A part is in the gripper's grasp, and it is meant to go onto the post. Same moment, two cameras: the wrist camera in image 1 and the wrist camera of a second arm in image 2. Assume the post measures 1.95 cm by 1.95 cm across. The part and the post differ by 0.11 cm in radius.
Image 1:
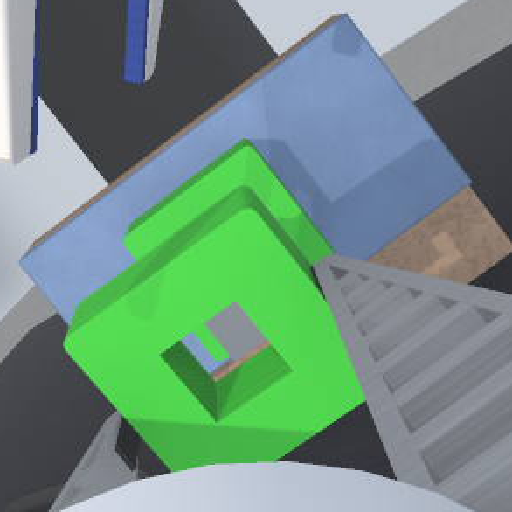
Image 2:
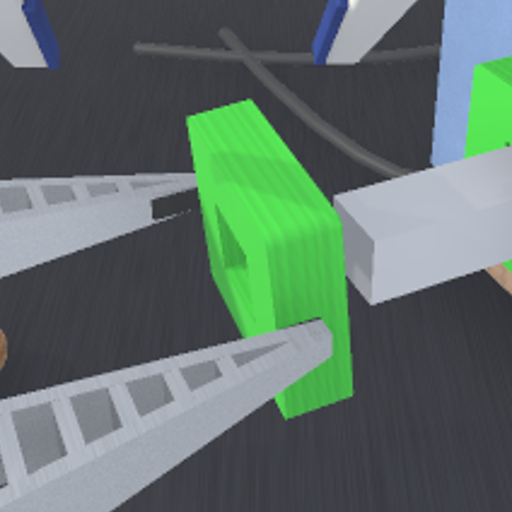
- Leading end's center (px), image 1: (224, 326)
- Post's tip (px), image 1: (242, 312)
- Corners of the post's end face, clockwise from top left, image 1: (190, 306), (249, 262), (293, 319), (234, 362)
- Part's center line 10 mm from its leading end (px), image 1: (225, 347)
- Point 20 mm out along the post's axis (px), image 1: (246, 344)
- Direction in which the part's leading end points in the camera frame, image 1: [0.00, -0.19, 0.98]
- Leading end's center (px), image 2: (299, 242)
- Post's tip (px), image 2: (351, 249)
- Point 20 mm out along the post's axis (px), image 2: (276, 272)
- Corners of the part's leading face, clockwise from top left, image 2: (248, 95), (342, 218), (354, 400), (268, 259)
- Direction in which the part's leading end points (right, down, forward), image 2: [0.95, -0.26, 0.19]
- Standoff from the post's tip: 12.4 mm
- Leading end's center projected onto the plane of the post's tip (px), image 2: (345, 228)
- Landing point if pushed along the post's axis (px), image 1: (222, 308)

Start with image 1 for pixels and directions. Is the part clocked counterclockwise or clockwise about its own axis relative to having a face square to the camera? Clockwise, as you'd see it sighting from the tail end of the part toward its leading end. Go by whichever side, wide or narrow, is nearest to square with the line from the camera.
Counterclockwise

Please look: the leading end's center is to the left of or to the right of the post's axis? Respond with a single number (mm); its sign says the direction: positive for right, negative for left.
-5.0

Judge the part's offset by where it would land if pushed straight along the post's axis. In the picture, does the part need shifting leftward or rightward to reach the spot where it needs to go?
It needs shifting rightward.

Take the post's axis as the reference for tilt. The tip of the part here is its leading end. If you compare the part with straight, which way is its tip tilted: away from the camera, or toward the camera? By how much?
Toward the camera, 6 degrees

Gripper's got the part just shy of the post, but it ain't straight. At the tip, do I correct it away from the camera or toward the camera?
Away

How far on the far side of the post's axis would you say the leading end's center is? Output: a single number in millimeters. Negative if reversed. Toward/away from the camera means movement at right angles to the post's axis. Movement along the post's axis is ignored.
-1.9

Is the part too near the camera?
Yes
